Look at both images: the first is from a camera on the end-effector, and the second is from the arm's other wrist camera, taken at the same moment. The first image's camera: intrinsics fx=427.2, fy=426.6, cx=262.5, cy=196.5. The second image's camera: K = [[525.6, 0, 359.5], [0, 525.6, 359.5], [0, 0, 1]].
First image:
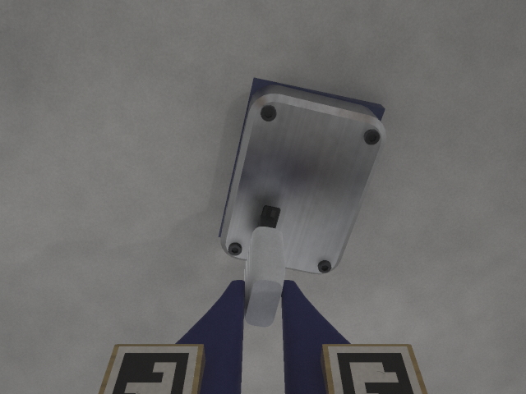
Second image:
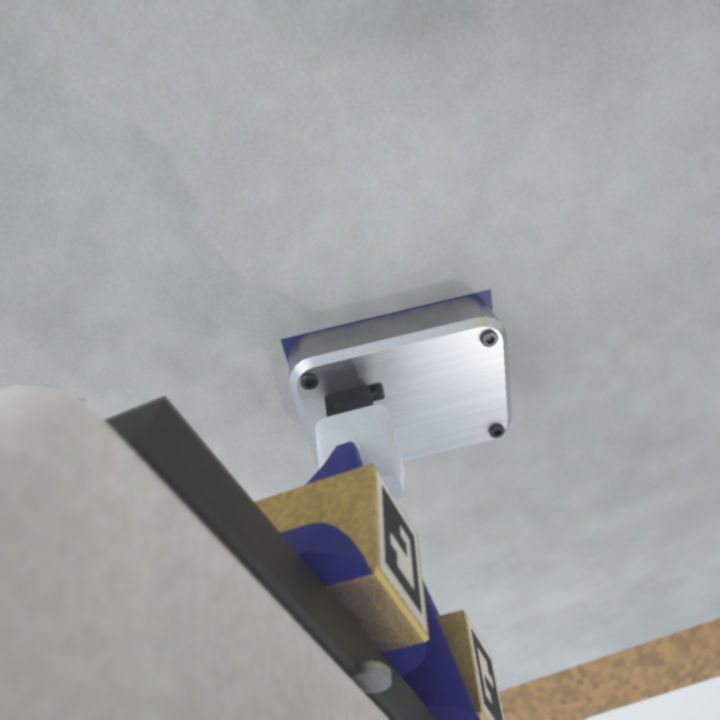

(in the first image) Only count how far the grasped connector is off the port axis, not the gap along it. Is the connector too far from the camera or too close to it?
Too far from the camera, by 2.7 mm.

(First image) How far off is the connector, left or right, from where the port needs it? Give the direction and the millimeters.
1.5 mm left

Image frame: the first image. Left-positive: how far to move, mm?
-1.5 mm

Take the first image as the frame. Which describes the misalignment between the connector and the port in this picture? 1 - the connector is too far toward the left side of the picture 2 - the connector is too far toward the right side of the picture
1

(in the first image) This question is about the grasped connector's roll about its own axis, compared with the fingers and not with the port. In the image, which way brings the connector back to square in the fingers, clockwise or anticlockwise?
anticlockwise
